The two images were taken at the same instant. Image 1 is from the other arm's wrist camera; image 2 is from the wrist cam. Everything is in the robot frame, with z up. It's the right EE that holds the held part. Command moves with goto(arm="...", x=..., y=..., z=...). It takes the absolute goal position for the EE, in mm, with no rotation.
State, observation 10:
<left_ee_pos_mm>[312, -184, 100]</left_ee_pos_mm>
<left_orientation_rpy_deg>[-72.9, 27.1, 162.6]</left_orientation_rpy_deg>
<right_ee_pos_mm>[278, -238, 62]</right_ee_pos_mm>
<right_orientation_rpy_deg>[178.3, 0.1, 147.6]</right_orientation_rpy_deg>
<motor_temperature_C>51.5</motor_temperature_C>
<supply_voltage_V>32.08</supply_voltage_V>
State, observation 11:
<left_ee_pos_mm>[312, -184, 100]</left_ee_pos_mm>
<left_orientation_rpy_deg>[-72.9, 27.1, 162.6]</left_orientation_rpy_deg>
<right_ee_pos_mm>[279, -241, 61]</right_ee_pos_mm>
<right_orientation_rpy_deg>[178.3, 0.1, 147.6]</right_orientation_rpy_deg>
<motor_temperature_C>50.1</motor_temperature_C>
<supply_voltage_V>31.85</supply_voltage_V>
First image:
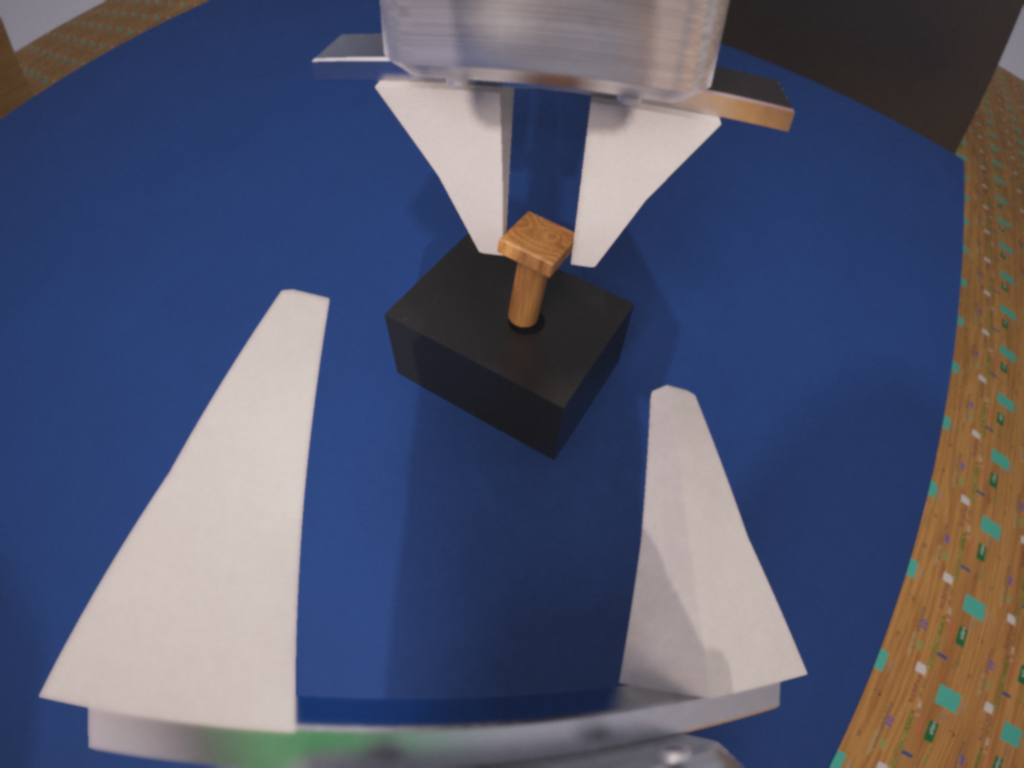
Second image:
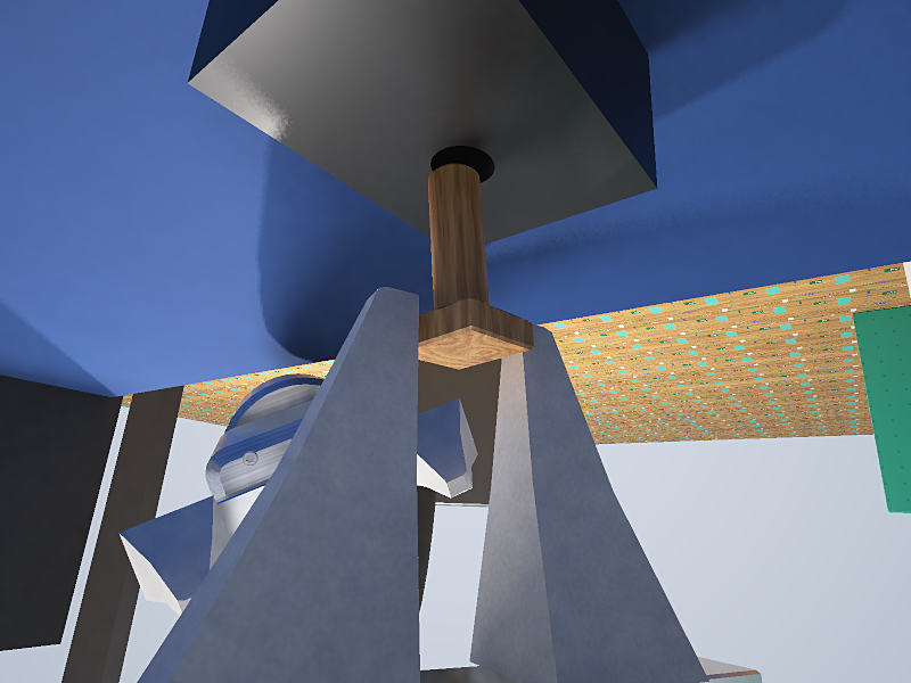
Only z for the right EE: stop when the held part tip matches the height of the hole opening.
goto(arm="right", x=279, y=-241, z=59)
